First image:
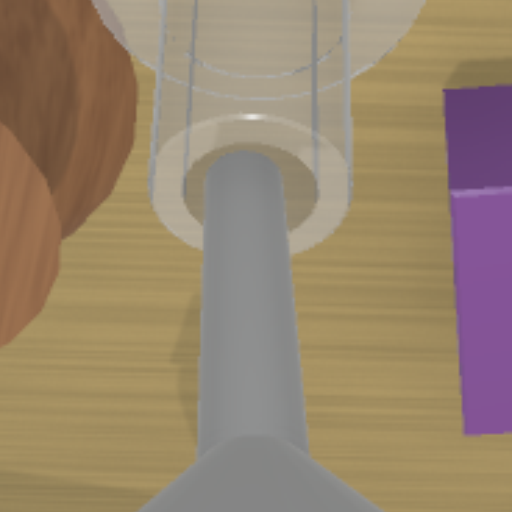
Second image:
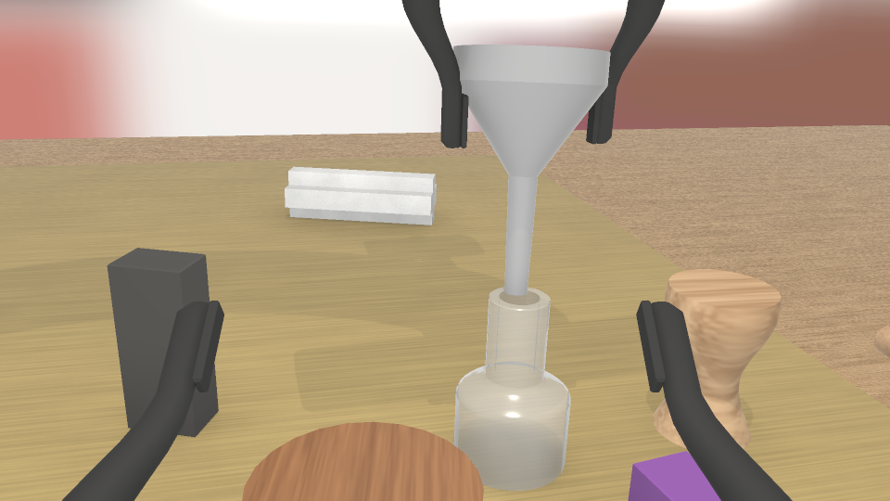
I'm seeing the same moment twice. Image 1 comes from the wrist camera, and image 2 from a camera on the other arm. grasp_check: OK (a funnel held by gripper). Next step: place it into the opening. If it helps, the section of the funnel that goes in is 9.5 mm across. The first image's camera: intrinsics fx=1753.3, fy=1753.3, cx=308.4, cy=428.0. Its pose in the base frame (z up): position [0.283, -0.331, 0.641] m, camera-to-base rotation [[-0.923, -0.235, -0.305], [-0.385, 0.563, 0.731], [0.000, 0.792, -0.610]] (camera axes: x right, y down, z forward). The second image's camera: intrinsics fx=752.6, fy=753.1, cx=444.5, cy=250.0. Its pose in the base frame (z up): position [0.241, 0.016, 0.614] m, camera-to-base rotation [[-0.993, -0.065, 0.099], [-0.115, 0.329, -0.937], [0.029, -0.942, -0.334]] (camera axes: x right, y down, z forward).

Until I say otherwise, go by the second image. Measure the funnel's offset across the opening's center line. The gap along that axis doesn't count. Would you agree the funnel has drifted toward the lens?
No
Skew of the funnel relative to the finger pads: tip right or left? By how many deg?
3° left
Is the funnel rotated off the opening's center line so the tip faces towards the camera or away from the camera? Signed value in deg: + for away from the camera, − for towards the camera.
-7
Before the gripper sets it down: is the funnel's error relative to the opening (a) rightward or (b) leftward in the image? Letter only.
b
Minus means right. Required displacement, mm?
-1.4 mm
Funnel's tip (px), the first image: (243, 182)
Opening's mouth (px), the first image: (250, 193)
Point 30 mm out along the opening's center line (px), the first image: (243, 433)
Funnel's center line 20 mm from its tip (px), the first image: (248, 319)
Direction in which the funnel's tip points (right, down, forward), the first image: [-0.05, -0.71, 0.70]
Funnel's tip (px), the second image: (515, 292)
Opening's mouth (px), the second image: (519, 297)
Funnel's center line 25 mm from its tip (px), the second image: (520, 218)
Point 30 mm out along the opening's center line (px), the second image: (525, 210)
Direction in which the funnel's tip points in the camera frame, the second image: [-0.04, 0.98, 0.21]
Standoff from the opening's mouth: 0.8 mm
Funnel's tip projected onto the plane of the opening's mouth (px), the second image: (515, 294)
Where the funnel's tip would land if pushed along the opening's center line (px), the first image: (244, 176)
